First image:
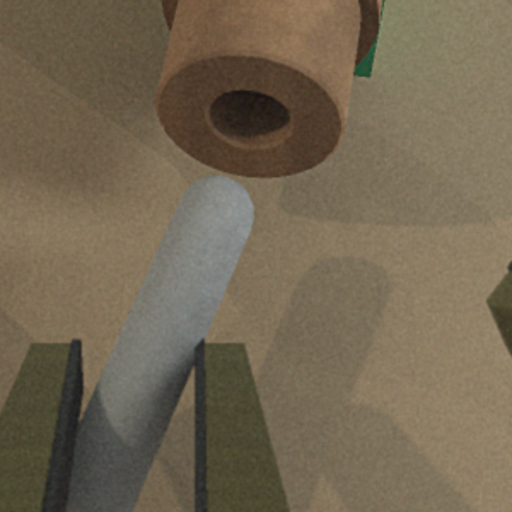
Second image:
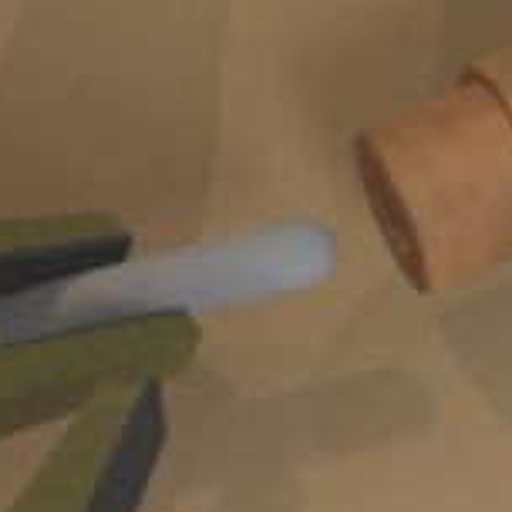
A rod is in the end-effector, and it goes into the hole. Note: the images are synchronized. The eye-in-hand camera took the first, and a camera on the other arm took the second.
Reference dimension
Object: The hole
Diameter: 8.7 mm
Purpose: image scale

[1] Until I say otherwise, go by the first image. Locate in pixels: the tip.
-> (228, 185)
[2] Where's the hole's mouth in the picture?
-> (249, 120)
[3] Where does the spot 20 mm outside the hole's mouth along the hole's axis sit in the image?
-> (218, 281)
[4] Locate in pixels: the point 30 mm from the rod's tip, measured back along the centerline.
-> (121, 431)
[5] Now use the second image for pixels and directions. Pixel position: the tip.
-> (337, 243)
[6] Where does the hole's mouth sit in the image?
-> (389, 215)
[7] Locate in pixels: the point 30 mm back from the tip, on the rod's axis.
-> (81, 310)
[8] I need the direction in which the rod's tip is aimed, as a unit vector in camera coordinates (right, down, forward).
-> [0.96, -0.27, 0.10]
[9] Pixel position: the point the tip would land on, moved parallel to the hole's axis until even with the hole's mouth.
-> (387, 222)
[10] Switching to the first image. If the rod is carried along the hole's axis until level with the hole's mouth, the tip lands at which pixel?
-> (237, 136)
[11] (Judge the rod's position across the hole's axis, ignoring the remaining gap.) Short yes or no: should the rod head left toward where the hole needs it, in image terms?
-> No
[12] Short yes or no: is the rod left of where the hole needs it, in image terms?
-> Yes
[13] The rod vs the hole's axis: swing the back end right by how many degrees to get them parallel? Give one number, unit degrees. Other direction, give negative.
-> 10.7
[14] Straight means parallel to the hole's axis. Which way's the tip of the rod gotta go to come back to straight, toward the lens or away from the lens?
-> Away
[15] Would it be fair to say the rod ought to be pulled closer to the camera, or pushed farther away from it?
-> pulled
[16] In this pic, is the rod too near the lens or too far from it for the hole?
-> Too far
